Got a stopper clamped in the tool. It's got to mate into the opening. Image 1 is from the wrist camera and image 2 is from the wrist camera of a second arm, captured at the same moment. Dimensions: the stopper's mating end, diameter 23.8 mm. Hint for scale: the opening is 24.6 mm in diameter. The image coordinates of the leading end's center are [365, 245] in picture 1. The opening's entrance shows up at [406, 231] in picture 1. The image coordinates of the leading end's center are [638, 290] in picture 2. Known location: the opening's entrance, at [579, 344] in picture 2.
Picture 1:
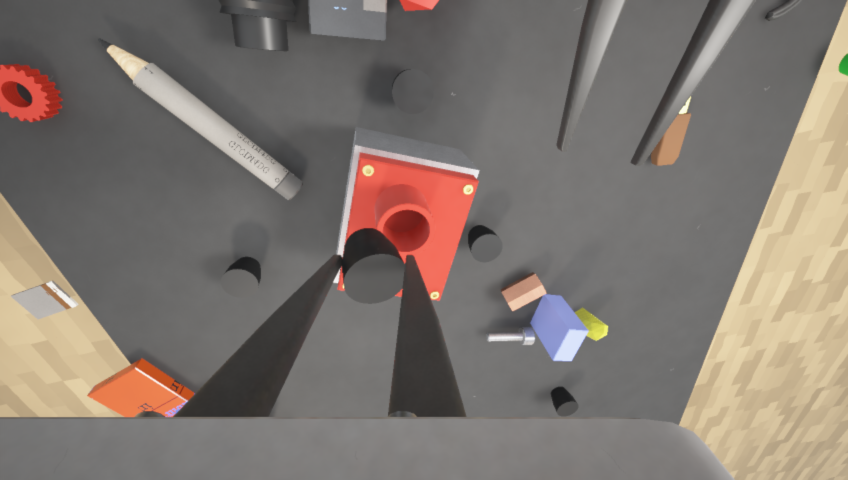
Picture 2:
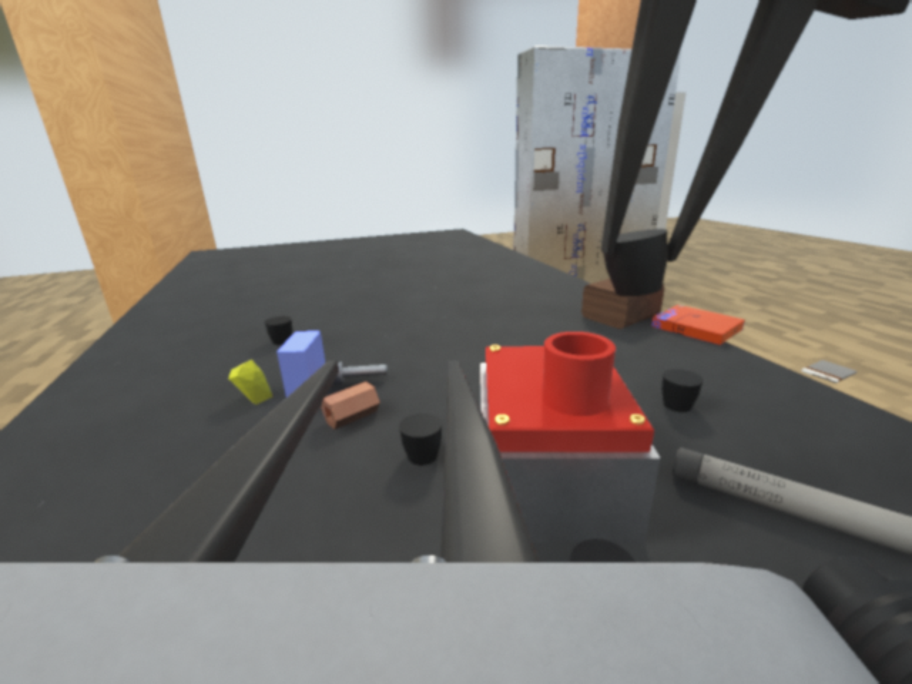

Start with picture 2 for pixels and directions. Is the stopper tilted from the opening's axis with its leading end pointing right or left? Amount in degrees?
right, 12°
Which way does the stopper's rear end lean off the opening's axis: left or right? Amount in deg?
left, 12°
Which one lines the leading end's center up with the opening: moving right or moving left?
left
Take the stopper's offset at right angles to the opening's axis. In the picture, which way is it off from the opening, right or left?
right
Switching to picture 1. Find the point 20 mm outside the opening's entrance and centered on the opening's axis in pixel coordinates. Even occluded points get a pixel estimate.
[411, 251]
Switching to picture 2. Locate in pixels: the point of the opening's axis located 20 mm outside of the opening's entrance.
[583, 301]
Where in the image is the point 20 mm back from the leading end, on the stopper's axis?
[634, 242]
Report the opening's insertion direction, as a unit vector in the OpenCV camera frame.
[0.03, 0.92, 0.39]
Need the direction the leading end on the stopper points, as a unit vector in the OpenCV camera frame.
[0.21, 0.93, 0.29]
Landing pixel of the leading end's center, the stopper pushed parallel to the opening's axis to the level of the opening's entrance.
[630, 346]
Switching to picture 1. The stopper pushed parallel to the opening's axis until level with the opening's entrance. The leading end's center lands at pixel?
[365, 219]
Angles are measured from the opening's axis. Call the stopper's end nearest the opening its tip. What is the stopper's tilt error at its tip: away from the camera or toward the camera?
The tip is off by 8° toward the camera.
